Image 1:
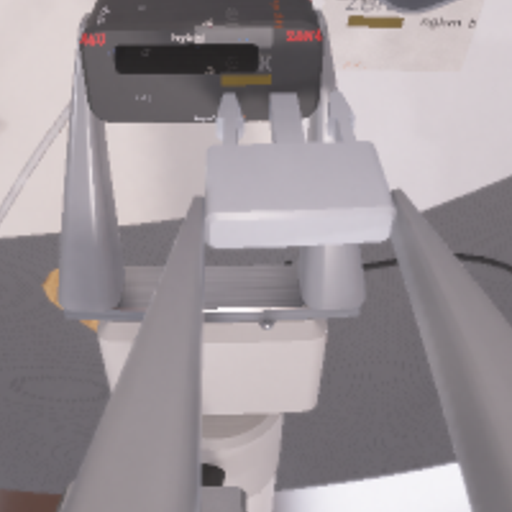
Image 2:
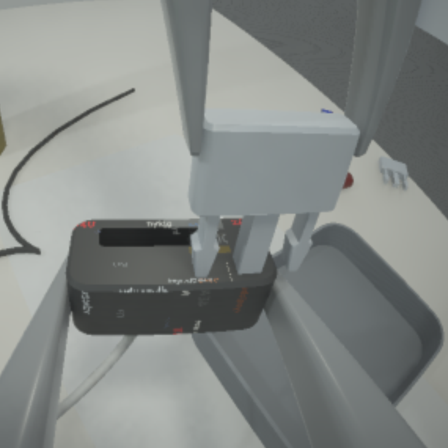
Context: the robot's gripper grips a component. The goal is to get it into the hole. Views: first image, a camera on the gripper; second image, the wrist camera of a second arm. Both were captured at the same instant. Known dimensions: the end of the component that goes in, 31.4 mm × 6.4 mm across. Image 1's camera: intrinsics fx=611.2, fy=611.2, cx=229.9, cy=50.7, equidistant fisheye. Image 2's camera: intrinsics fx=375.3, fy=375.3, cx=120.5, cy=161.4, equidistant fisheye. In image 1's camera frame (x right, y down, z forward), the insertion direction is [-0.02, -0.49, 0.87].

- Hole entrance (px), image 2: (158, 236)
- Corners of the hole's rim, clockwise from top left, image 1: (112, 45), (258, 43), (258, 73), (116, 74)
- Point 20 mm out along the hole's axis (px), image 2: (163, 176)
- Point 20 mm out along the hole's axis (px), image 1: (181, 110)
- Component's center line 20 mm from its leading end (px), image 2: (263, 205)
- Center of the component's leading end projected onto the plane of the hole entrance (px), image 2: (246, 266)
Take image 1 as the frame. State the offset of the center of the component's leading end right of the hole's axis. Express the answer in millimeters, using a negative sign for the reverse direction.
21.8
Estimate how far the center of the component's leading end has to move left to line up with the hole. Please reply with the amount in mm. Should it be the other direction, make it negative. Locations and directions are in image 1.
21.8
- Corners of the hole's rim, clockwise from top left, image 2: (99, 227), (213, 226), (218, 244), (98, 246)
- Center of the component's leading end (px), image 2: (246, 265)
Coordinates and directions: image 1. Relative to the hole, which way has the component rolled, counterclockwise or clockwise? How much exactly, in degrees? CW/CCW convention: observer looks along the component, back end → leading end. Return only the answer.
0°
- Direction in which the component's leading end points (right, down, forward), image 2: [0.00, 0.86, 0.52]
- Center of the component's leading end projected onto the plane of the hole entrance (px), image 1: (282, 103)
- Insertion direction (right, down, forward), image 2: [0.00, 0.86, 0.52]
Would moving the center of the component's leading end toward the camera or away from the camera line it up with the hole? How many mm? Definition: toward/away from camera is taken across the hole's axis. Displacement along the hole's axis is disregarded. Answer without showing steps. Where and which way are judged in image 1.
Toward, 13.3 mm
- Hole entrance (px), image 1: (185, 59)
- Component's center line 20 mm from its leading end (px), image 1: (290, 157)
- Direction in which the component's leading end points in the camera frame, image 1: [-0.02, -0.49, 0.87]
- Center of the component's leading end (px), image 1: (282, 103)
